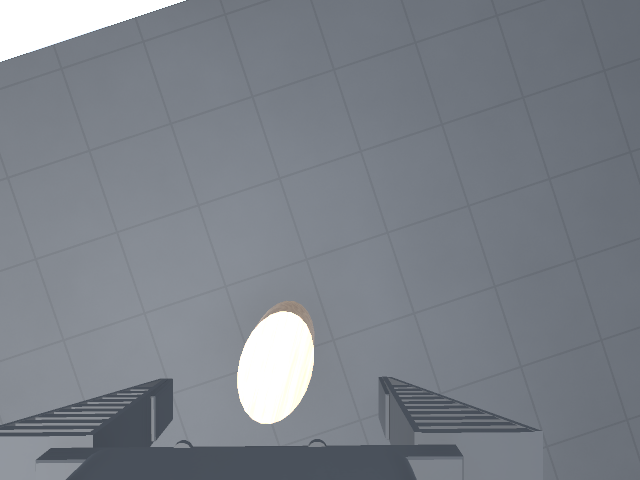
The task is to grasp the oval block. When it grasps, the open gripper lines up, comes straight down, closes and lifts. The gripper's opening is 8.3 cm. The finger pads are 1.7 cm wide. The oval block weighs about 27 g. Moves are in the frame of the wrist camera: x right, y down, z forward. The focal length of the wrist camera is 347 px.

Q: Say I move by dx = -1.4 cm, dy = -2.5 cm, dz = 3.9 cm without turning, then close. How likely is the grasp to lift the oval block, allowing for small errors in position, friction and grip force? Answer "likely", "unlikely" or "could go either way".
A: could go either way

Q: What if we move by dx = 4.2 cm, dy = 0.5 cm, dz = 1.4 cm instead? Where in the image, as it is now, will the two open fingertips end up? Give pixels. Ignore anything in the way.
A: (280, 395) and (466, 394)

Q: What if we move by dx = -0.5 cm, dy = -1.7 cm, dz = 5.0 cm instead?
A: (201, 326) and (353, 325)
